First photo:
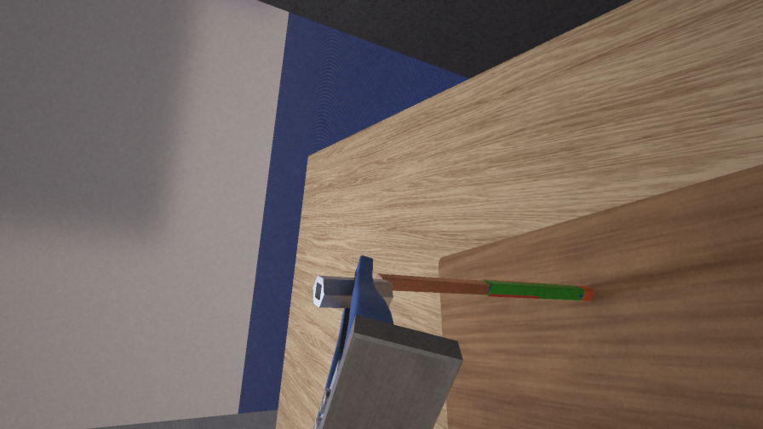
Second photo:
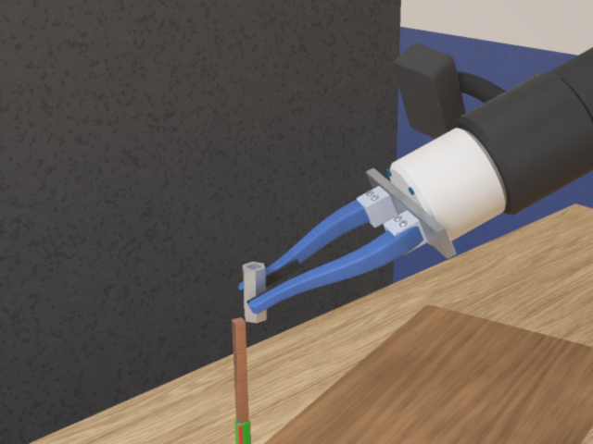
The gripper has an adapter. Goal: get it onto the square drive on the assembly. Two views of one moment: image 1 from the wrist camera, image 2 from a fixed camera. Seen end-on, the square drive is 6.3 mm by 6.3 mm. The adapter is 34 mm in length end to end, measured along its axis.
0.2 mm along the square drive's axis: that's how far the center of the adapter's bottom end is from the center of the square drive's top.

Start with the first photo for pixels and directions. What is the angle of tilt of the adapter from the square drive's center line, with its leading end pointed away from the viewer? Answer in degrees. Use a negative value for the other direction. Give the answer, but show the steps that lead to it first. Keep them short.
Leading end at [386, 294]
30 mm back along its center line: [326, 291]
If it were straight, that would be at [326, 291]
The difference has a component of 0.0 px toward the viewer
At about 0.84 px/mm, that's 0.0 / 0.84 = 0.0 mm
Its back end leans asin(0.0 / 30) = 0° that way
Answer: 0
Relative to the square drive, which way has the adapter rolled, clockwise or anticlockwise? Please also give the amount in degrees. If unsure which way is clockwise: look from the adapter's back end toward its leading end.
12 degrees anticlockwise
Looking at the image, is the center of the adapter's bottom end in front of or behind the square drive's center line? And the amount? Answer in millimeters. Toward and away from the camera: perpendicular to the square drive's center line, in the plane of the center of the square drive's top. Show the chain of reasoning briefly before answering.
The first photo: leading end at [386, 294], square drive at [378, 281]
The second photo: leading end at [255, 318], square drive at [238, 320]
Let g be the gap along the axis, d the offset away from the first photo's camera, and s the offset downward in the first photo
s ≈ 5.6 mm
In the first photo it looks -4.0 mm out along the axis: 0.88 g + 0.47 d - 0.01 s = -4.0
In the second photo it looks 1.1 mm out along the axis: 0.89 g - 0.32 d - 0.33 s = 1.1
Solving: g = 0.2 mm, d = -8.7 mm
Answer: 8.7 mm in front
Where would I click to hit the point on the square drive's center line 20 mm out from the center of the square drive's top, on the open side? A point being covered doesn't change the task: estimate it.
[340, 279]
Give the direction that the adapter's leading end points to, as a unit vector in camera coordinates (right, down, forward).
[0.88, 0.13, 0.47]
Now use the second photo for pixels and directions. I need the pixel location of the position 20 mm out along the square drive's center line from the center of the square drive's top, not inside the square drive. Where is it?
[237, 290]
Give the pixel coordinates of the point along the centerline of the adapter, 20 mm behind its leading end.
[254, 287]
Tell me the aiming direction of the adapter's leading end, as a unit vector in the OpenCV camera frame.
[0.01, 0.93, 0.37]
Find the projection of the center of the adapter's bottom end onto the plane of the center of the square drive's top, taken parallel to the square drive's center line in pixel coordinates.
[255, 318]
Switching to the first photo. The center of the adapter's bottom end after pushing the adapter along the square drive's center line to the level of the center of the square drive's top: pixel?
[386, 294]
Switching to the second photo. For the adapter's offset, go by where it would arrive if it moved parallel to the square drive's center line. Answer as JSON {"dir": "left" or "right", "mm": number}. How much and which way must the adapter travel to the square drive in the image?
{"dir": "left", "mm": 10.1}
